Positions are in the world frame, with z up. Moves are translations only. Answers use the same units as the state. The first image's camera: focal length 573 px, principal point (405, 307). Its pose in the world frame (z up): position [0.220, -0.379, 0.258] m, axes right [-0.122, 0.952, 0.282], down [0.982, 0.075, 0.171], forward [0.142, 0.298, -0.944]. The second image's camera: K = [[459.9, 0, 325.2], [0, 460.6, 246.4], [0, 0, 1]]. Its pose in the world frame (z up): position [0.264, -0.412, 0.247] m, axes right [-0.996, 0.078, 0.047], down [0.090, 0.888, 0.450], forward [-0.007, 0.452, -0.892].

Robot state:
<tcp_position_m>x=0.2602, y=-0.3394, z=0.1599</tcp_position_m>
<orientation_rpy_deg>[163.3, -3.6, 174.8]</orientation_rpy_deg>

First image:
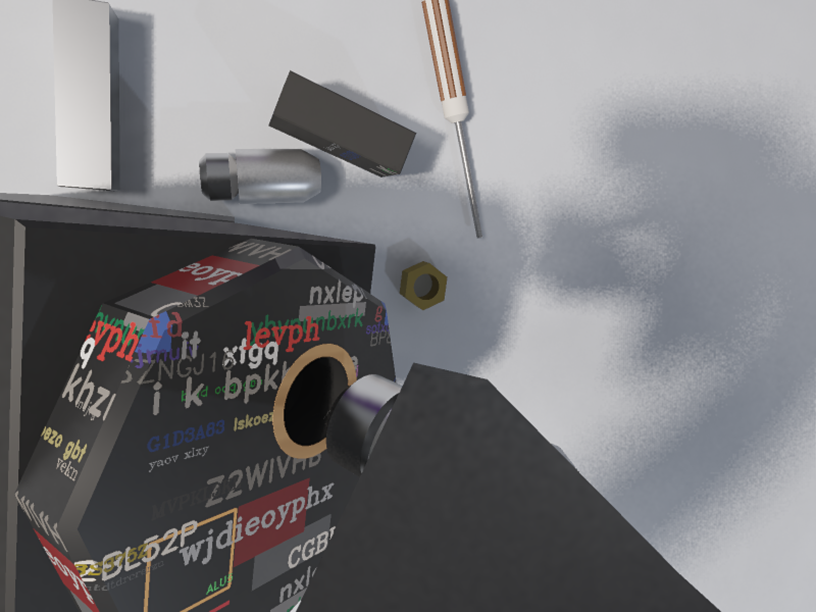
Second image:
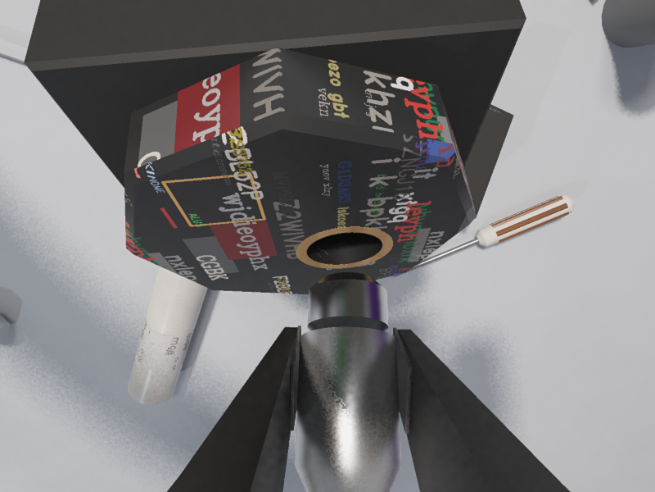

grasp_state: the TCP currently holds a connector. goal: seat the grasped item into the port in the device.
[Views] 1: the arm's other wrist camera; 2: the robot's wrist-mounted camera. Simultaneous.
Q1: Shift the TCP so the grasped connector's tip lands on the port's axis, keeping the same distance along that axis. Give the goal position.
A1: x=0.2601, y=-0.3394, z=0.1599
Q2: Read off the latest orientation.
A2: [163.3, -3.6, 174.8]
